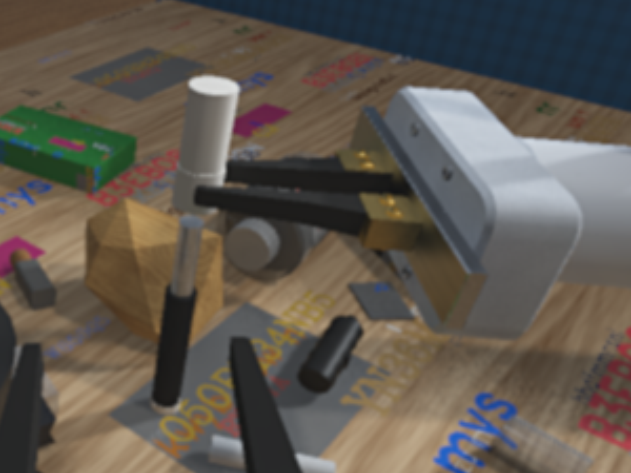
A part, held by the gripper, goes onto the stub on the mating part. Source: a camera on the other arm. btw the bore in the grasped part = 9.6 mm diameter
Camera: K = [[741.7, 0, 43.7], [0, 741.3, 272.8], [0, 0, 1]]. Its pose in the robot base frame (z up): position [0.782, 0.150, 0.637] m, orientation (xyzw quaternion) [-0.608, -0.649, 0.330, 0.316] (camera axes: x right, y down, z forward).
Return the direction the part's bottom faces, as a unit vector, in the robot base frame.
[0.02, -0.02, -1.00]

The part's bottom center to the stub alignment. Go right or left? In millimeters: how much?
0.3 mm left

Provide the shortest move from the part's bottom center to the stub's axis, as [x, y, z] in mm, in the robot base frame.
[-2.0, 0.0, 0.0]

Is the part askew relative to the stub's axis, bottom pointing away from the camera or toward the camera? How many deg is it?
1.2° toward

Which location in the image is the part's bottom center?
(194,204)

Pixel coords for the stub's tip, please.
(191,221)

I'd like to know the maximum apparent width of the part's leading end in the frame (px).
47

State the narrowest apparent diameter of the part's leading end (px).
22

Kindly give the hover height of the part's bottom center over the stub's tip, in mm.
8.9

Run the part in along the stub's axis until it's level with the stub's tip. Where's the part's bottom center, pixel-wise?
(191,224)

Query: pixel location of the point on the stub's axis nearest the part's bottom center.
(194,201)

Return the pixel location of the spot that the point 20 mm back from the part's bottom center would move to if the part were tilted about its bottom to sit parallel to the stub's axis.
(201,155)
